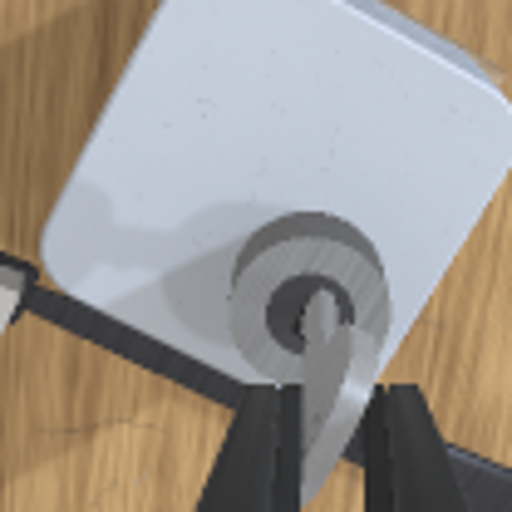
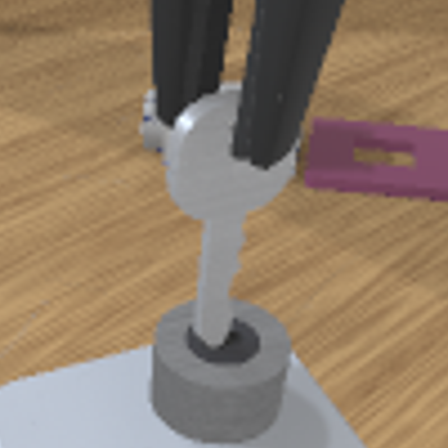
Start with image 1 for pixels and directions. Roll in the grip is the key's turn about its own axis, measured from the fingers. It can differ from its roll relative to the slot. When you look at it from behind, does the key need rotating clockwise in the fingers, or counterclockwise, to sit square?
counterclockwise
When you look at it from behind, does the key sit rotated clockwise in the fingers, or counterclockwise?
clockwise
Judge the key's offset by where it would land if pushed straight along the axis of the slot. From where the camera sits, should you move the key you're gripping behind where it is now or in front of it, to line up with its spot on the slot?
Behind
